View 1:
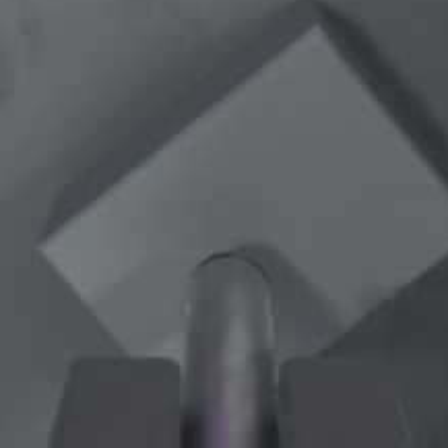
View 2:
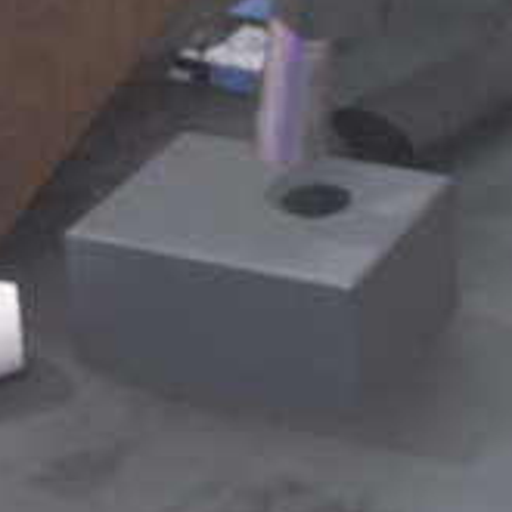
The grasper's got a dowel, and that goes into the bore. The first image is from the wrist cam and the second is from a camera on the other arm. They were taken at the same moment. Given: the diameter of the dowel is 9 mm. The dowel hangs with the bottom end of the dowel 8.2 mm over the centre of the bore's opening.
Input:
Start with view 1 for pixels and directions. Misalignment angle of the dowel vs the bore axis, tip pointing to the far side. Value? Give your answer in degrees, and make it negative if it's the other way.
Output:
-10
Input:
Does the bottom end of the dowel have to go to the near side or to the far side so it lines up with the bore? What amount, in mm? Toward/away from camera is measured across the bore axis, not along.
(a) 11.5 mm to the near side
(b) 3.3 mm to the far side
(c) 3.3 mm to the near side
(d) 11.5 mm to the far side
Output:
b
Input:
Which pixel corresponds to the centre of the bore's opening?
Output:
[229, 292]
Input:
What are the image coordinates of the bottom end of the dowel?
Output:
[228, 293]
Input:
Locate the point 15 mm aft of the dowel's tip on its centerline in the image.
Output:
[229, 380]
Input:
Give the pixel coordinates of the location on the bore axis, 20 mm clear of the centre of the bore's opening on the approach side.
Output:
[229, 373]
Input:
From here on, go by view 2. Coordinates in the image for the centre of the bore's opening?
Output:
[315, 200]
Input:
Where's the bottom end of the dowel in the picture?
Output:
[289, 151]
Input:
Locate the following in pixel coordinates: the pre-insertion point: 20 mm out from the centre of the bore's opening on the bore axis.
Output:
[306, 63]
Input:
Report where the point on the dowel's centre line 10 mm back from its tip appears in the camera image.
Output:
[296, 79]
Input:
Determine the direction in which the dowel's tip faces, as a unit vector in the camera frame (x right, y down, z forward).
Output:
[-0.12, 0.97, 0.23]
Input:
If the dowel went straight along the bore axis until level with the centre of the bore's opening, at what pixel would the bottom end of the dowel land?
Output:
[293, 207]
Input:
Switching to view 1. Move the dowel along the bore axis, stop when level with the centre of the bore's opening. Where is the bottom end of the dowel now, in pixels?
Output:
[228, 264]
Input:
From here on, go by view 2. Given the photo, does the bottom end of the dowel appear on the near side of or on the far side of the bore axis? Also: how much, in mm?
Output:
Near side, 1.3 mm
